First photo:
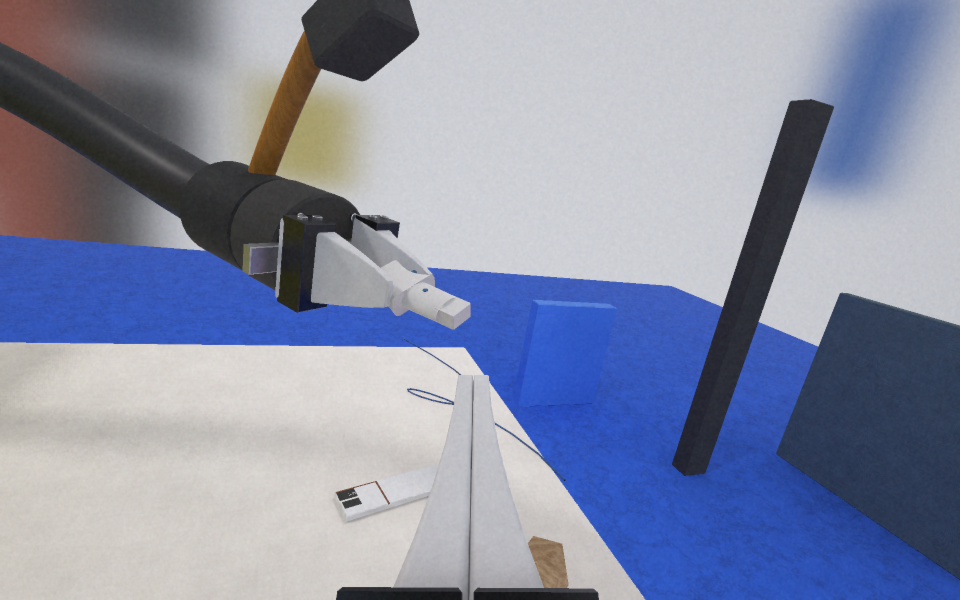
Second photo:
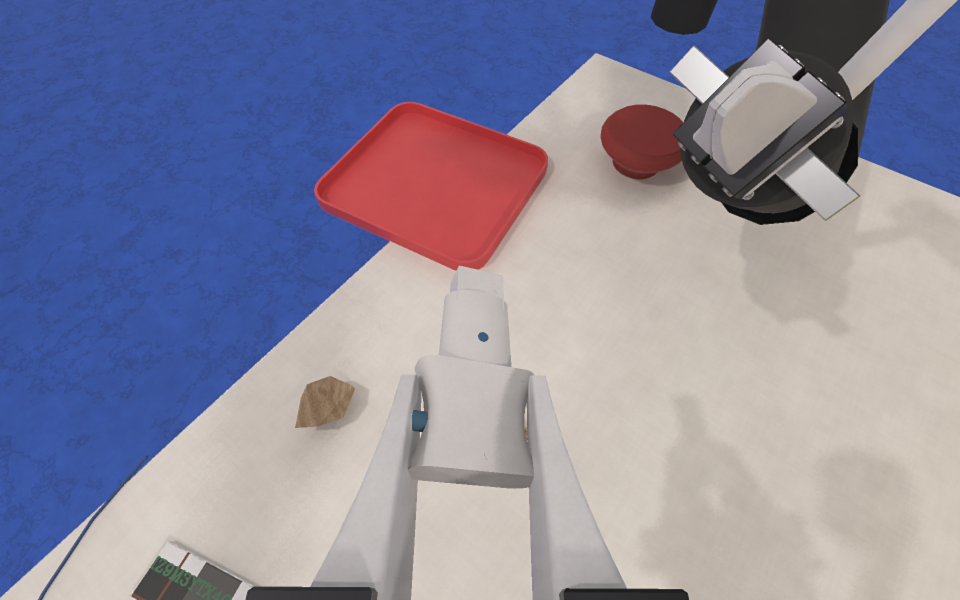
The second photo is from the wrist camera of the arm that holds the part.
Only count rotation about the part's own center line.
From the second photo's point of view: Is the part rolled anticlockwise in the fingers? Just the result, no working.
no
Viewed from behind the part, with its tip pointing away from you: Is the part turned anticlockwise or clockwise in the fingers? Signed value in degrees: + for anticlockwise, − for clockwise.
-19
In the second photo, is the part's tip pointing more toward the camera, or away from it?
away
